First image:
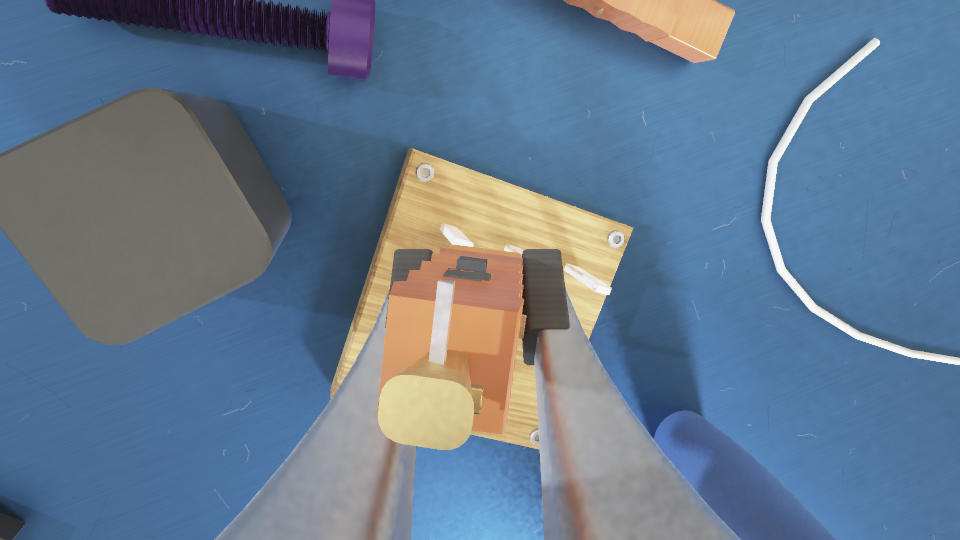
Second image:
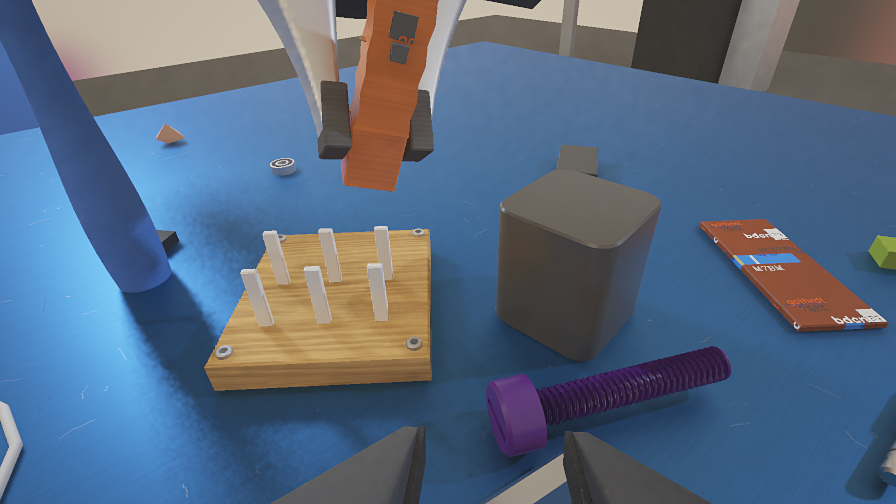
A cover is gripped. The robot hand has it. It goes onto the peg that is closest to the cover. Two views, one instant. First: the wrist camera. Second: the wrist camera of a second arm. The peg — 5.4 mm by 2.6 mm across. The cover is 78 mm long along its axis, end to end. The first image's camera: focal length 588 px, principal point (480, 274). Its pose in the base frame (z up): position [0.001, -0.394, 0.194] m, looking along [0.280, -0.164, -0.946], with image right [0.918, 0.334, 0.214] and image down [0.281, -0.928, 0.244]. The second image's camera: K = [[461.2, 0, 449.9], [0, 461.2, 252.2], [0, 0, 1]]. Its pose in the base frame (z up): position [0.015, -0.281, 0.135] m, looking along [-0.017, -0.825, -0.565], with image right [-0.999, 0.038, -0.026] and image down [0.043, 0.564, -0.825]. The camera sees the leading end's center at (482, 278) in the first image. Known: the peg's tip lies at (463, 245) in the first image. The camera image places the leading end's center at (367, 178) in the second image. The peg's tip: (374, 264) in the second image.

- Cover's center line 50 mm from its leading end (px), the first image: (458, 334)
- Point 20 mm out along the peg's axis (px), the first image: (479, 261)
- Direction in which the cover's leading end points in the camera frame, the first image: [0.07, -0.15, 0.99]
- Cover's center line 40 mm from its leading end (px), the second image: (393, 47)
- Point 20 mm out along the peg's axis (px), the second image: (367, 215)
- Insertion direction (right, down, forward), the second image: [0.03, 0.82, 0.57]
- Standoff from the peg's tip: 32.4 mm
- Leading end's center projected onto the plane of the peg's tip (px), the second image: (379, 262)
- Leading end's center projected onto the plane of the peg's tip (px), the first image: (457, 248)
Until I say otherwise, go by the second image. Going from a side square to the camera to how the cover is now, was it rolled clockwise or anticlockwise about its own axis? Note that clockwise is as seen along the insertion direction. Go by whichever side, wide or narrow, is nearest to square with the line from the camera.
Anticlockwise
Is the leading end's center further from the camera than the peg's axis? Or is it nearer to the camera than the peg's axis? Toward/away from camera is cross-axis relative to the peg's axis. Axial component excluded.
Further
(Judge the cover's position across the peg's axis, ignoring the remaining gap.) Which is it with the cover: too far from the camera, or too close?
Too far from the camera, 1.2 mm.
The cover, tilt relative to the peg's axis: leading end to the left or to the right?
Left
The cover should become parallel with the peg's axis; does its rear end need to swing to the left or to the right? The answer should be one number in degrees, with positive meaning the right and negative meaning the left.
-17
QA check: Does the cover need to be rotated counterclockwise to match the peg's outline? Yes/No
No
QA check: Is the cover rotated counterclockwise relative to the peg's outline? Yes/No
Yes
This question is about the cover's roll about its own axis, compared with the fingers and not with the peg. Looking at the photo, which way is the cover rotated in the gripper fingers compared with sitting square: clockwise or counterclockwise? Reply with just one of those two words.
clockwise
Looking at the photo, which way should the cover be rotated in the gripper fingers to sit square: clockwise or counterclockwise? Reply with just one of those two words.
counterclockwise
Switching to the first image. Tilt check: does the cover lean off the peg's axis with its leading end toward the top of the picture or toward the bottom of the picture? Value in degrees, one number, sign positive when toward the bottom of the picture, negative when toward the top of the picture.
6
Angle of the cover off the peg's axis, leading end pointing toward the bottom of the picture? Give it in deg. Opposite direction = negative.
6
